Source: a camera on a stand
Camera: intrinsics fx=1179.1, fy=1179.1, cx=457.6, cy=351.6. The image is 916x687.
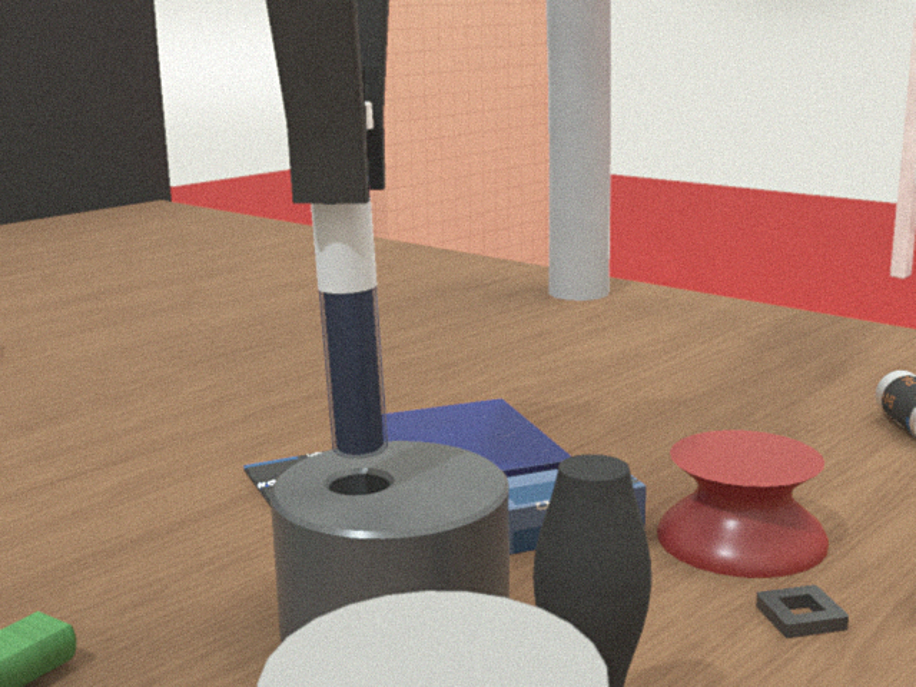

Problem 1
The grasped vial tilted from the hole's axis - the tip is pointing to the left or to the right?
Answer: Right
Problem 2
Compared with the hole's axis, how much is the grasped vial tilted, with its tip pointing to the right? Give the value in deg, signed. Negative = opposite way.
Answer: 2
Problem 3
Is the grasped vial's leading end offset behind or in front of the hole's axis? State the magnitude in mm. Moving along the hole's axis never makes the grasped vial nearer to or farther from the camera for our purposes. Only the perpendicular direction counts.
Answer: In front, 3.7 mm
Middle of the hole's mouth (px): (359, 481)
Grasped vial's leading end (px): (360, 449)
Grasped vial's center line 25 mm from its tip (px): (354, 371)
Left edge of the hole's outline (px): (328, 482)
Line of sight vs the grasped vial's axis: 69 degrees
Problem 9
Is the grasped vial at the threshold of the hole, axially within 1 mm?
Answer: No
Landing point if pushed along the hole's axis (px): (362, 485)
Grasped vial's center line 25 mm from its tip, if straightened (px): (357, 371)
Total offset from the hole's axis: 3.8 mm
